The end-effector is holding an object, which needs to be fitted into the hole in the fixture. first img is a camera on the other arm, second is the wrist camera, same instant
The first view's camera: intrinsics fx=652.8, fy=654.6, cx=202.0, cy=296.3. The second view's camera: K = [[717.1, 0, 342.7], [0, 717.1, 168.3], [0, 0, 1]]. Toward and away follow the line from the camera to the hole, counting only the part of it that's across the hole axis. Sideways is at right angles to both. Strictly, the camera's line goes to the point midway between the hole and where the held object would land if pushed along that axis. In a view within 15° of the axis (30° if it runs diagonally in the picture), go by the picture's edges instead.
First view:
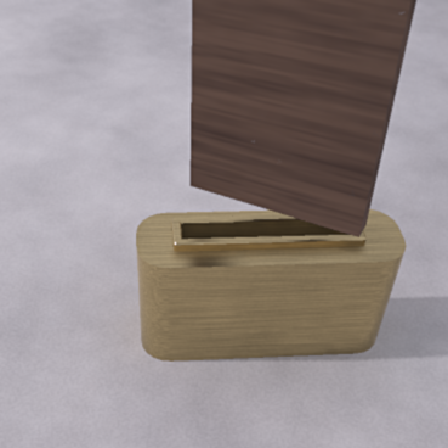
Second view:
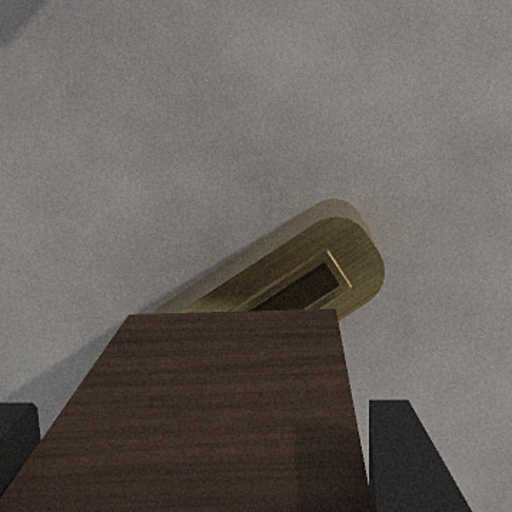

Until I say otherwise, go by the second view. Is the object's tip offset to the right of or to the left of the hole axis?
left
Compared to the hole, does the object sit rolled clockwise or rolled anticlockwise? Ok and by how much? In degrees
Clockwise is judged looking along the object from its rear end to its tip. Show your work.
Across its tip, its midline runs from (129, 326) to (336, 320)
Matched to the hole, that would run from (148, 379) to (319, 267)
So it's rolled about 33° clockwise
Final answer: clockwise, 33°
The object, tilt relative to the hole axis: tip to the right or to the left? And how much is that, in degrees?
left, 3°
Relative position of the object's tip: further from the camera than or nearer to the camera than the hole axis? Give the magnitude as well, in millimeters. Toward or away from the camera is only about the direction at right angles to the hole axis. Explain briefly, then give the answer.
The second view: tip at (233, 323), hole at (249, 327)
The first view: tip at (274, 205), hole at (268, 227)
Let g be the gap along the axis, d the offset away from the second view's camera, and s the offset to the right in the second view
s ≈ -4.0 mm
In the second view it looks 0.2 mm out along the axis: 0.3 g + 0.95 d + 0.03 s = 0.2
In the first view it looks 6.0 mm out along the axis: 0.79 g + 0.47 d + 0.4 s = 6.0
Solving: g = 11.6 mm, d = -3.3 mm
Final answer: nearer, 3.3 mm
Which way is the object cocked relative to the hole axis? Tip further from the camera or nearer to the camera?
nearer
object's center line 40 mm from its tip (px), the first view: (291, 54)
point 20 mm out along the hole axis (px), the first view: (276, 167)
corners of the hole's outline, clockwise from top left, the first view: (180, 222), (350, 217), (356, 233), (182, 238)
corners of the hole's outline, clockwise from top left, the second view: (160, 369), (324, 262), (339, 285), (176, 392)
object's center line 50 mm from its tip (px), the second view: (208, 425)
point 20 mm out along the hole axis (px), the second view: (241, 354)
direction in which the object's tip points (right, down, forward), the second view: [-0.07, -0.12, 0.99]
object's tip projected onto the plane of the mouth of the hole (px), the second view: (239, 309)
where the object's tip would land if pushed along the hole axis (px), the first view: (270, 239)
